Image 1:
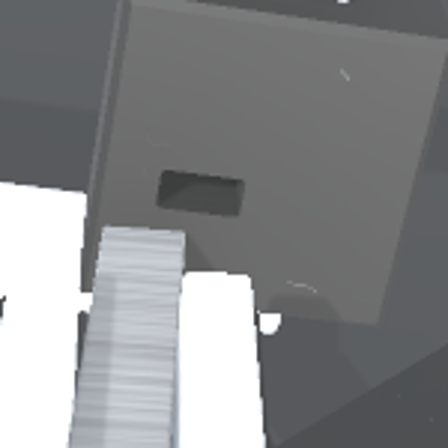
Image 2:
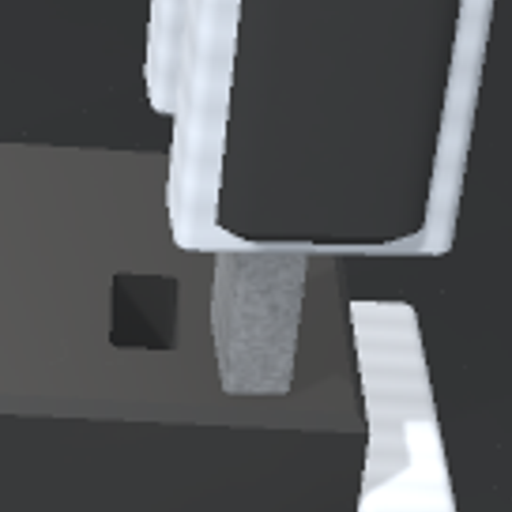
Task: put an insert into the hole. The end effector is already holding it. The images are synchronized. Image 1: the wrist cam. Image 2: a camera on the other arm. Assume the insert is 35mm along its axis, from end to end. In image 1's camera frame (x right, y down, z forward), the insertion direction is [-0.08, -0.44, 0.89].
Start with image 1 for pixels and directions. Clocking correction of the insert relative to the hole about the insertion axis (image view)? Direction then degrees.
CW 5 deg

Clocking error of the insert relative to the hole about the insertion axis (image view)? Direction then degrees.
CCW 5 deg

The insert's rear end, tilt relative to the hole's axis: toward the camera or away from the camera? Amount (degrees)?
1° toward

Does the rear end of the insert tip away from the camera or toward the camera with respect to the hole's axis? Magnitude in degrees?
1° toward

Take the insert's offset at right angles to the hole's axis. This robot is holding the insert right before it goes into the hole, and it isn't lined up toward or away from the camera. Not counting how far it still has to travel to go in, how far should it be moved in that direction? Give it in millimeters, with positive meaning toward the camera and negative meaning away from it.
+5.4 mm

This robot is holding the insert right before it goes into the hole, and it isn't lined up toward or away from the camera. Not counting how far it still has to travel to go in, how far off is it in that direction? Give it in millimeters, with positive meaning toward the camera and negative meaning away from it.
-5.4 mm

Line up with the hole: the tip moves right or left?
right

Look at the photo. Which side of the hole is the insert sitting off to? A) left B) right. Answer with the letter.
A
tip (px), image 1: (143, 244)
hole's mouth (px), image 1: (200, 193)
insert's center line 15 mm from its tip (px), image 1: (132, 334)
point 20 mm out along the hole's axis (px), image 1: (204, 315)
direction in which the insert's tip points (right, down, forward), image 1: [-0.04, -0.42, 0.90]
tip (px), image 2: (248, 355)
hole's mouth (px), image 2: (145, 310)
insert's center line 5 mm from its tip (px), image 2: (256, 287)
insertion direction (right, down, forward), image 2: [-0.12, 0.90, 0.41]
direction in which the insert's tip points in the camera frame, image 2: [-0.11, 0.88, 0.46]
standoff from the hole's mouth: 0.3 mm
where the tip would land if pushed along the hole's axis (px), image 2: (247, 359)
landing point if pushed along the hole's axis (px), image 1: (143, 242)

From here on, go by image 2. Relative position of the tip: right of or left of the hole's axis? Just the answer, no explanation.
right

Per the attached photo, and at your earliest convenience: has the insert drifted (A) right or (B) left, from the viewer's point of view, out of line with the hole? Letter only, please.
A
